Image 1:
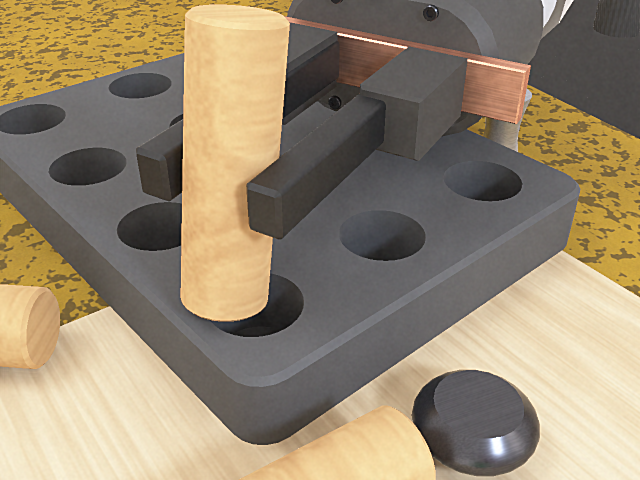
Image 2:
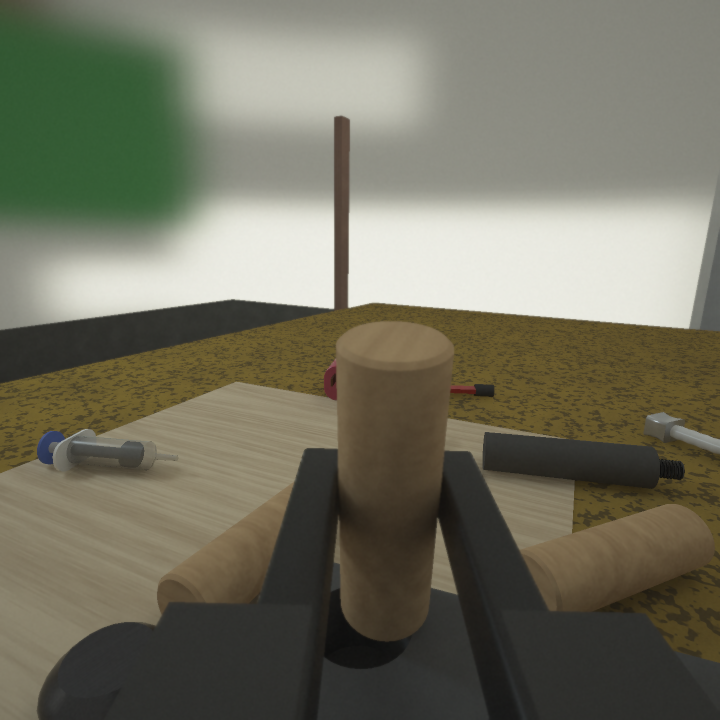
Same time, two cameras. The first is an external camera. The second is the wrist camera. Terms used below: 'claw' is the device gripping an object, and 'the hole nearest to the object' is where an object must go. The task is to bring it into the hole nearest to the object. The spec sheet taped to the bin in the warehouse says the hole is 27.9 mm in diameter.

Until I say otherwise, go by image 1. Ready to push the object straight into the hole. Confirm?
No. Swing the object's top 6.8 degrees to the left and 8.2 degrees nearer to the camera, pivoting on its leading end. Move the object 0.84 cm to the right. Then push it straight in.
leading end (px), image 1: (224, 299)
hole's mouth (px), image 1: (254, 302)
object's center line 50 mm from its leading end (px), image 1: (232, 129)
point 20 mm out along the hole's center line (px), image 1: (251, 246)
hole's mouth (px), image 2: (360, 622)
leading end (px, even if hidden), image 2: (384, 601)
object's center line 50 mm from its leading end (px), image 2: (390, 452)
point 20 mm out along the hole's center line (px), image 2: (361, 557)
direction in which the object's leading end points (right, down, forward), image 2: [0.00, 0.91, 0.42]
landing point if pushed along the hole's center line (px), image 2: (384, 608)
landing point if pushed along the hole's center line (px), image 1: (225, 305)
